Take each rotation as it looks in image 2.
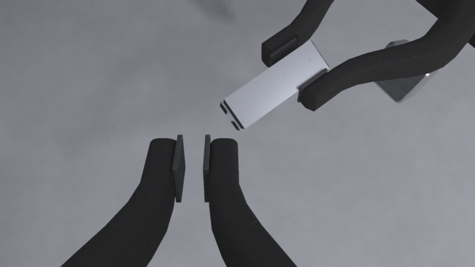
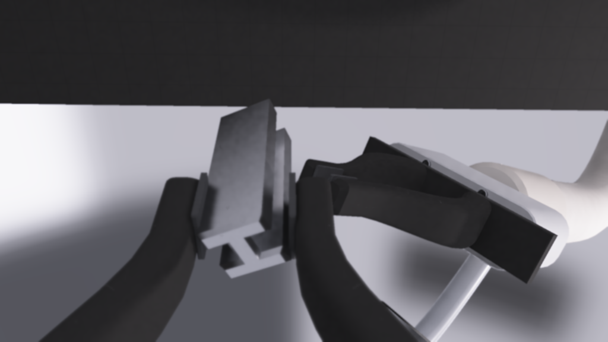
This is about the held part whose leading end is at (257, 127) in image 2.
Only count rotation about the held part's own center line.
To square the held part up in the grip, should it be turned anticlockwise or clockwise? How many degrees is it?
clockwise, 24°
